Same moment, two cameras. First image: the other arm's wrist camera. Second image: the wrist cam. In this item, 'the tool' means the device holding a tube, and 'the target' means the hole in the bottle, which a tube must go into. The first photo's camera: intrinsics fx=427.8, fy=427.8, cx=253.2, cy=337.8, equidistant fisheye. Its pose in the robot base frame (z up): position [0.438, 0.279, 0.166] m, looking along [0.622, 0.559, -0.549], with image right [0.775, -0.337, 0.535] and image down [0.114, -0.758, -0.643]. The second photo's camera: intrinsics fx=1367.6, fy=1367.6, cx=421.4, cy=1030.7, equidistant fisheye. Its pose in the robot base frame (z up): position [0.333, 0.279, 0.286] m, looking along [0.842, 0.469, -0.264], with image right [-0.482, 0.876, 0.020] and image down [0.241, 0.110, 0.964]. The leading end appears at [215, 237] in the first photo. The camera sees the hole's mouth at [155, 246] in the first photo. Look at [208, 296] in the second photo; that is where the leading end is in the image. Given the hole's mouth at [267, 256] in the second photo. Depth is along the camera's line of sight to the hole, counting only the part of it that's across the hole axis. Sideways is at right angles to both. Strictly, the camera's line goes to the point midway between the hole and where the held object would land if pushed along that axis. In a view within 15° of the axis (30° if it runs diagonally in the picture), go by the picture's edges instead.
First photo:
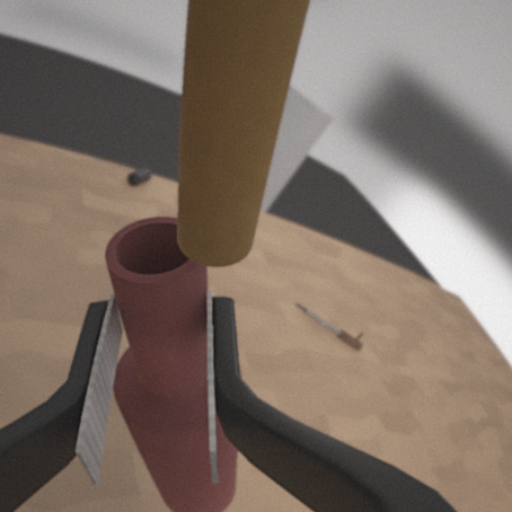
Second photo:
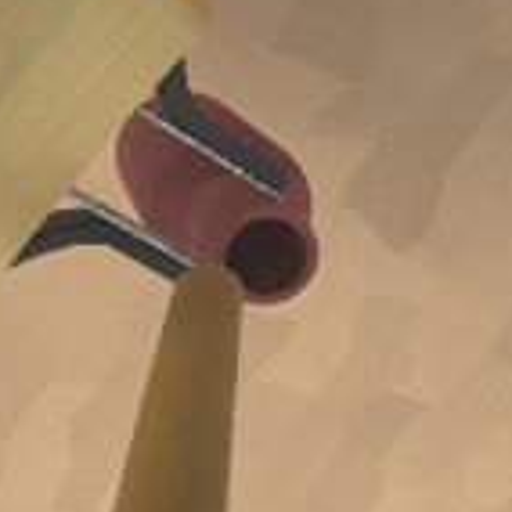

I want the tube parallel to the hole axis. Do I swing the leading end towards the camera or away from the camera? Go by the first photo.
Towards

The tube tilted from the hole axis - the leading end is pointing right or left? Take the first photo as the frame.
Left

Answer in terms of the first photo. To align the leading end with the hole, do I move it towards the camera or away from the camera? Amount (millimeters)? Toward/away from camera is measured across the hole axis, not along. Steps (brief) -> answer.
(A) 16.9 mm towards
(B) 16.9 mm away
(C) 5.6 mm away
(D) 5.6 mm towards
The first photo: leading end at [215, 237], hole at [155, 246]
The second photo: leading end at [208, 296], hole at [267, 256]
Let g be the gap along the axis, d the offset away from the first photo's camera, and s the offset to the right in the first photo
s ≈ 8.4 mm
In the first photo it looks 0.1 mm out along the axis: 0.77 g + 0.64 d - 0.05 s = 0.1
In the second photo it looks -0.5 mm out along the axis: 0.28 g + 0.89 d + 0.36 s = -0.5
Solving: g = 5.4 mm, d = -5.6 mm
=> C

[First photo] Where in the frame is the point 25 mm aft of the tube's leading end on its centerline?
[239, 59]

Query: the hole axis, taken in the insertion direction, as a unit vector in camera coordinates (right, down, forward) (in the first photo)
[-0.05, 0.61, 0.79]

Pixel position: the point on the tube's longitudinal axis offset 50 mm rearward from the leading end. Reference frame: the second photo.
[189, 401]

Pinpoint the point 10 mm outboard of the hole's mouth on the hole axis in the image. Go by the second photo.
[279, 272]

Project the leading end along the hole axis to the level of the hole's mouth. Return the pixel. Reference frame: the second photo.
[203, 287]

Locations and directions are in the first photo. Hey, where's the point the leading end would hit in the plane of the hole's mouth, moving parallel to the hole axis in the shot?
[215, 267]

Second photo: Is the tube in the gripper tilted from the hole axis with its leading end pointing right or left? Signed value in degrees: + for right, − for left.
+8

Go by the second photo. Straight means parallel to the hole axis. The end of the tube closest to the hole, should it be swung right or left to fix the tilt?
It should be swung left.
